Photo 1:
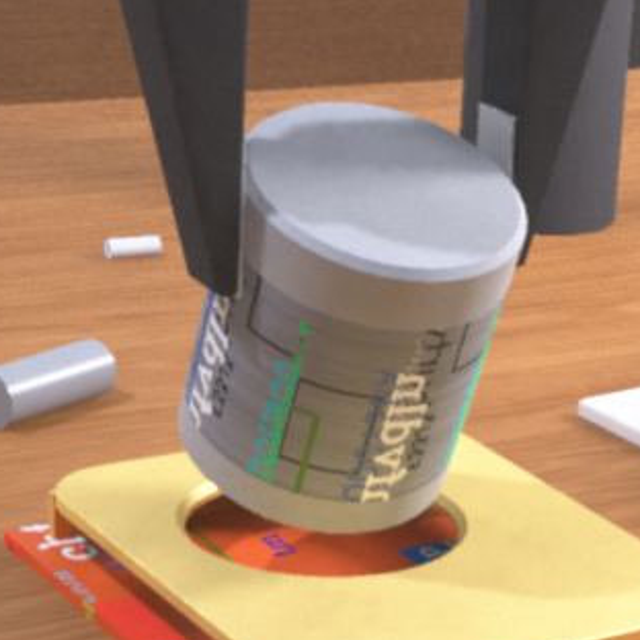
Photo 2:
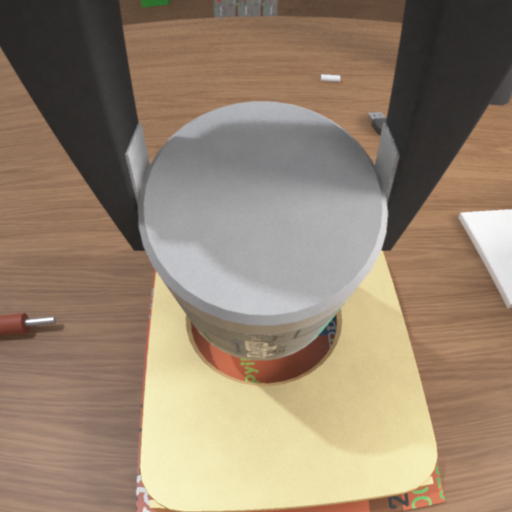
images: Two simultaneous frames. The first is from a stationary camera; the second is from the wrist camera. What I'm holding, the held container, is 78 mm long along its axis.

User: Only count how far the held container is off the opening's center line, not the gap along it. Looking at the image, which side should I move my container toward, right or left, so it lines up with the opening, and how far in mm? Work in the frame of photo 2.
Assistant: Right, 2 mm
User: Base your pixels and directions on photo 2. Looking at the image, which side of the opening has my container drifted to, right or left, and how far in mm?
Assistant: Left, 2 mm
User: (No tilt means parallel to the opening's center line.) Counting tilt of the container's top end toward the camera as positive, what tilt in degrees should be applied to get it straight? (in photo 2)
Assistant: -21°
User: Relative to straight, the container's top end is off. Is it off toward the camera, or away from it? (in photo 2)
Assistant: toward
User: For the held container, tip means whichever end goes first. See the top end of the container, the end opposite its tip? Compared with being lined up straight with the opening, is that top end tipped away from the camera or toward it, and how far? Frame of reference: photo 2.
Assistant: Toward the camera, 21 degrees.
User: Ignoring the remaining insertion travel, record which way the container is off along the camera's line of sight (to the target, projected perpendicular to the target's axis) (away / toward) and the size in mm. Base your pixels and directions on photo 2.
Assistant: Away, 4 mm
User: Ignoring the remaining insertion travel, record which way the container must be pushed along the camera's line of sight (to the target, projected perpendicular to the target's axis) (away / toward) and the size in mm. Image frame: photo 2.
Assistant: Toward, 4 mm
